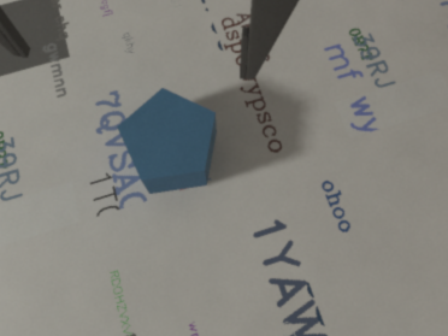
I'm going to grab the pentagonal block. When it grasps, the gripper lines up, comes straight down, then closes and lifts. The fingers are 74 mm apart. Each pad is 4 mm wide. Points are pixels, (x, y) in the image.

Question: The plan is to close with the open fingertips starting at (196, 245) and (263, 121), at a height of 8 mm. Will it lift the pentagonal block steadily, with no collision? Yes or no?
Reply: No
